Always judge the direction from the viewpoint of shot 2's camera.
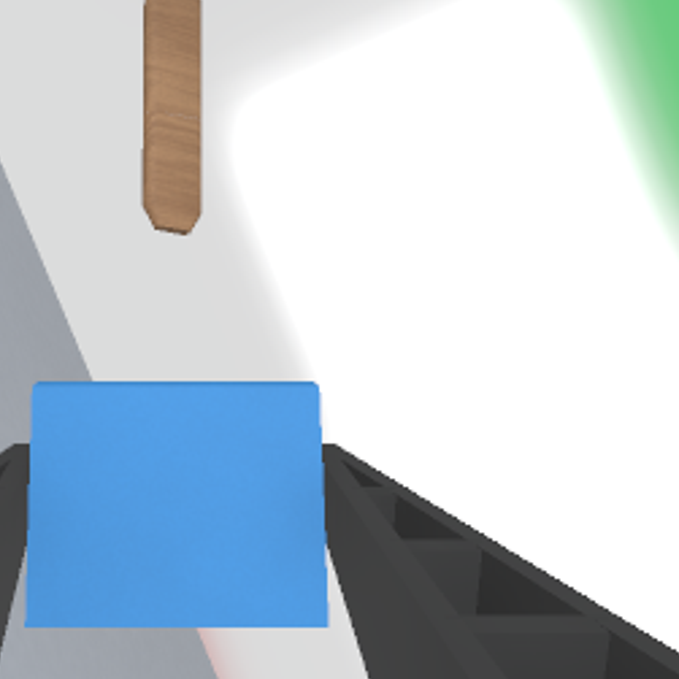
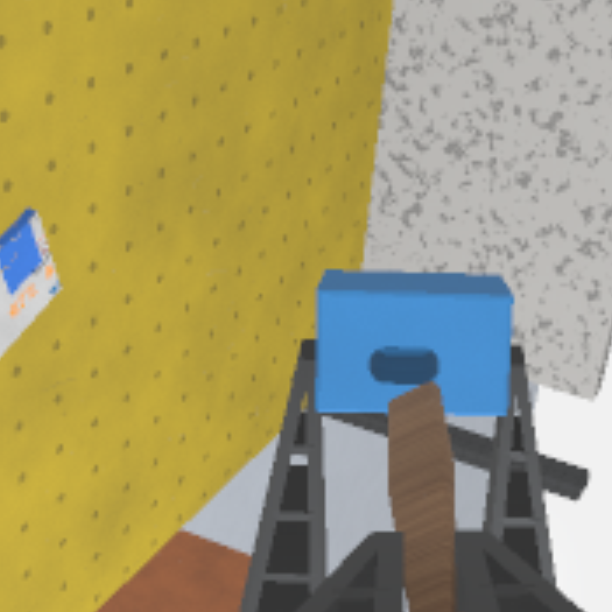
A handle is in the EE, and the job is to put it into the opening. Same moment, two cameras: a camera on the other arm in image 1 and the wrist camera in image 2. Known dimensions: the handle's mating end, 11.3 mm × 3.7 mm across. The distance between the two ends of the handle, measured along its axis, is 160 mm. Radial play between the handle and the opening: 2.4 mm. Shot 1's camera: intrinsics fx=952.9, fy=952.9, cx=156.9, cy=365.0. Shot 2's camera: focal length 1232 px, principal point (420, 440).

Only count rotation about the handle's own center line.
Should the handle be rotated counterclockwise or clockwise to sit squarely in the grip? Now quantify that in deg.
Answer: clockwise, 24 deg

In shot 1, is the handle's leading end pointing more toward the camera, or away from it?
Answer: toward

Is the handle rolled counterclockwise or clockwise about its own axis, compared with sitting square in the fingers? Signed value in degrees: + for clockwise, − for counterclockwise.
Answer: -24
